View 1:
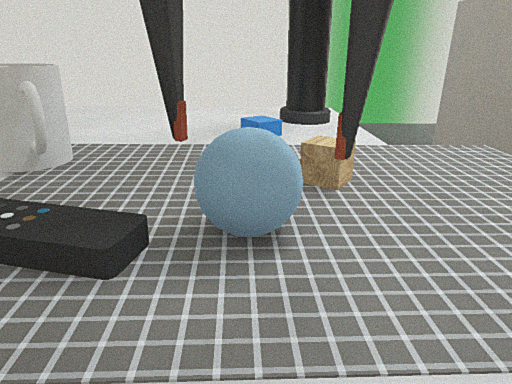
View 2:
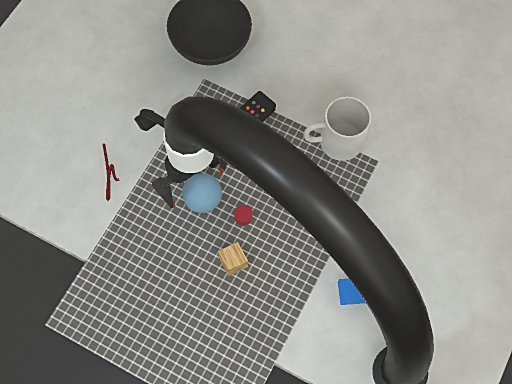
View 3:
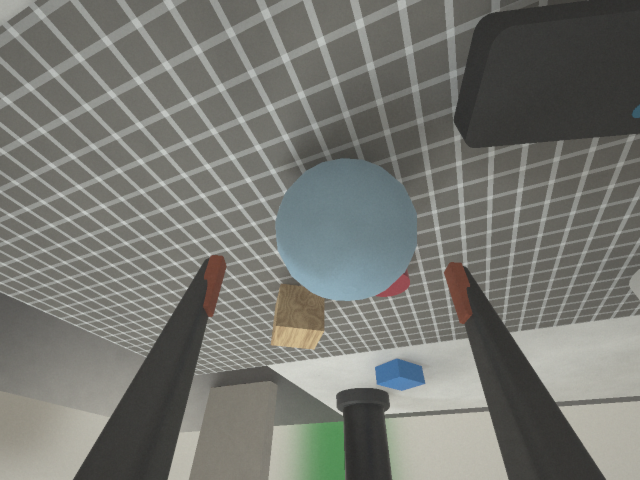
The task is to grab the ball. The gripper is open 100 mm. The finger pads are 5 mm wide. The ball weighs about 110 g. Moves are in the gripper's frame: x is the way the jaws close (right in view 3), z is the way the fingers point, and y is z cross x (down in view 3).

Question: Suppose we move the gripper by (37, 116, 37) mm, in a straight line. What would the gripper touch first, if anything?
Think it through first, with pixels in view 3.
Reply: Path of the gripper's tip: (336, 263) to (369, 313)
Height above the table: 59 mm to 22 mm
After 117 mm, a finger hits the cube at (294, 327).
Answer: The cube
